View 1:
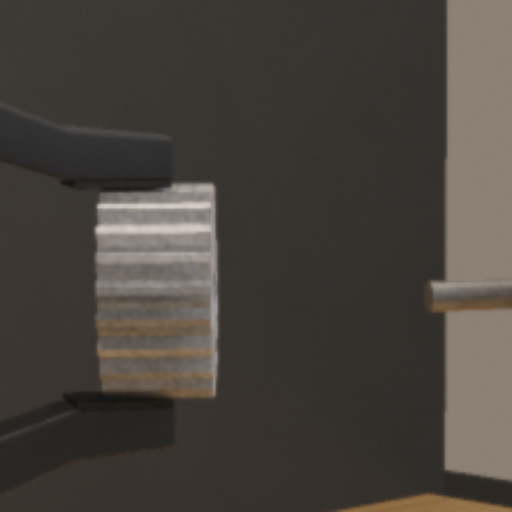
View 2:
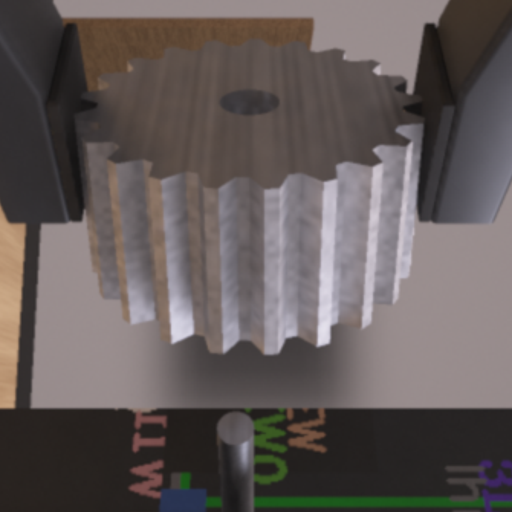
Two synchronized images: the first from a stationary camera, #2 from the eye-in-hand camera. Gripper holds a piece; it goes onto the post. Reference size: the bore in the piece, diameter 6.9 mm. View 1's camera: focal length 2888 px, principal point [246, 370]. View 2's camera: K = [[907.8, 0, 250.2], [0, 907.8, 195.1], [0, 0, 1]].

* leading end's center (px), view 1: [214, 290]
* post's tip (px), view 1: [428, 296]
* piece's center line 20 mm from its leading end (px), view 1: [105, 291]
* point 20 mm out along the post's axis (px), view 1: [325, 300]
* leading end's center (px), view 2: [250, 251]
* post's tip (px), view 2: [235, 428]
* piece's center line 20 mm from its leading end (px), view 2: [249, 104]
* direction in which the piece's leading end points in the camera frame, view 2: [0.01, 0.86, 0.51]
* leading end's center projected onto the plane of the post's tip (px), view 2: [250, 417]
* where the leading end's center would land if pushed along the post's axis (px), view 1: [425, 283]
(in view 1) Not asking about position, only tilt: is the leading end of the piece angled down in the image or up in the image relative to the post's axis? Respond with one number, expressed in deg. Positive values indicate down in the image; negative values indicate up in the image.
1
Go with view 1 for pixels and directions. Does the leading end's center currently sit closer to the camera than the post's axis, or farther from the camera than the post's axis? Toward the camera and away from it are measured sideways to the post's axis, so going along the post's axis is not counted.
farther
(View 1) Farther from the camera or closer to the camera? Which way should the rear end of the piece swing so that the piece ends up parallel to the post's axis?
closer
